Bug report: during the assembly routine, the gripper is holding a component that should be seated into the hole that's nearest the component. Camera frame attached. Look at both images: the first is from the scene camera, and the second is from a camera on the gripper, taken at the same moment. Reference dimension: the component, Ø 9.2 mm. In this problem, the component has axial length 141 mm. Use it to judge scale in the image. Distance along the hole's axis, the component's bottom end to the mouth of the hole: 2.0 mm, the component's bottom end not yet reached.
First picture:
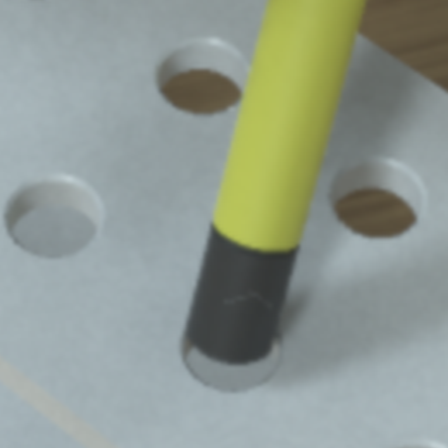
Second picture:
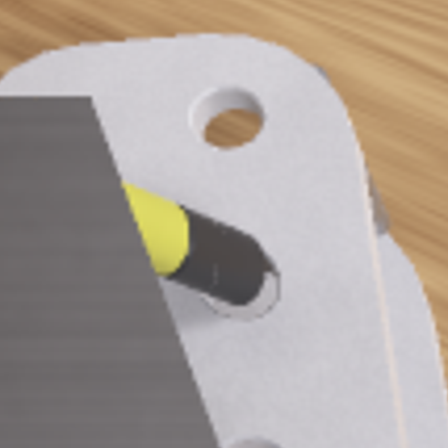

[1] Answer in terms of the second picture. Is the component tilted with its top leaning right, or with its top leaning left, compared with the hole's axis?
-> Left
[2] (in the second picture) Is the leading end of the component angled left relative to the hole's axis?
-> No
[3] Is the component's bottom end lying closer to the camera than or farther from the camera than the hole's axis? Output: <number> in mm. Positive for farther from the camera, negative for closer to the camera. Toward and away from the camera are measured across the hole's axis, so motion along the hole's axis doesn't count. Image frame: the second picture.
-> 0
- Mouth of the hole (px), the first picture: (231, 346)
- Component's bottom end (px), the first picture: (226, 346)
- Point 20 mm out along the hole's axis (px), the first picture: (240, 242)
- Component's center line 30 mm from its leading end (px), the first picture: (294, 86)
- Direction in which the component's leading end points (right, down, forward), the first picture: [-0.21, 0.88, 0.42]
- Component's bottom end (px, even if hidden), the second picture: (244, 270)
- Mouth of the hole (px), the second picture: (238, 280)
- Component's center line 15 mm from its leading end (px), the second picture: (156, 234)
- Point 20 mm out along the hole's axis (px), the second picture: (192, 194)
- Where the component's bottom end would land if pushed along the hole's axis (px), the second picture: (248, 278)
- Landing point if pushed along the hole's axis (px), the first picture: (225, 356)
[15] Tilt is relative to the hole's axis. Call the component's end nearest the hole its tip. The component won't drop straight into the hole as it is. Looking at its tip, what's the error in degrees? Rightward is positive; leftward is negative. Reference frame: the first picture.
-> -9°
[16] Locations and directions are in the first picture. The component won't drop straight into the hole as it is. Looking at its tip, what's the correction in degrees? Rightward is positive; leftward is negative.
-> +9°
